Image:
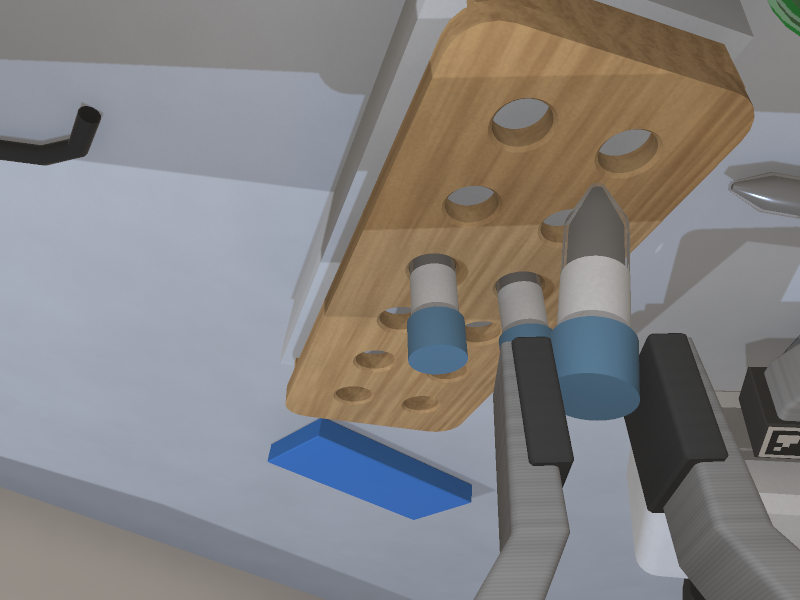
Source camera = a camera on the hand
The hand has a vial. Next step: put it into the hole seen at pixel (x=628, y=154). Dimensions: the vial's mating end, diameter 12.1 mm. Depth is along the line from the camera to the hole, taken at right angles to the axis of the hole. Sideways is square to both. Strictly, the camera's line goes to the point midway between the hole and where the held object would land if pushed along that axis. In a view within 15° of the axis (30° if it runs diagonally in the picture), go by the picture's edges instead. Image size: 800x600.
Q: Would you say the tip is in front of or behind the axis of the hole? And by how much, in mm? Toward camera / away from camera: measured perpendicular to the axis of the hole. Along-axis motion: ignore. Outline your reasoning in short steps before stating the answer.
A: Tip at (597, 188), hole at (628, 154)
Gap along the axis ≈ 13.1 mm
Pushed straight in, it lands at (585, 143)
Its miss has a component of 24.3 px toward the viewer
Scale that way ≈ 3.29 px/mm
Offset = 24.3 / 3.29 = 7.4 mm
Answer: In front, 7.4 mm
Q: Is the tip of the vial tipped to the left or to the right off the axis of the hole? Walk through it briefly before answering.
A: Tip at (597, 188)
30 mm back along its center line: (594, 305)
If it were straight, that would be at (629, 312)
The difference has a component of 31.4 px to the left
At about 5.97 px/mm, that's 31.4 / 5.97 = 5.3 mm
Its rear end leans asin(5.3 / 30) = 10° that way, so its tip points to the right
Answer: Right
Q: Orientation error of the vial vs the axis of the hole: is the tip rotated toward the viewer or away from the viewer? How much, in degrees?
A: Away, 8 deg
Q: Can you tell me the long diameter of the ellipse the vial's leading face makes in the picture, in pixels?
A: 16 px
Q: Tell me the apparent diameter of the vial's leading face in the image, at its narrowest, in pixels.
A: 11 px
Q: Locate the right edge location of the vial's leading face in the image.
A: (605, 186)
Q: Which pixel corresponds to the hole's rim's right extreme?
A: (658, 144)
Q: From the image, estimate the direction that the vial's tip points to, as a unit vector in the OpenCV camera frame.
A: [0.20, -0.78, 0.59]
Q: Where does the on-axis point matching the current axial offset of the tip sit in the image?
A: (642, 199)
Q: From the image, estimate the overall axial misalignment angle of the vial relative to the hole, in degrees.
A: 13 deg
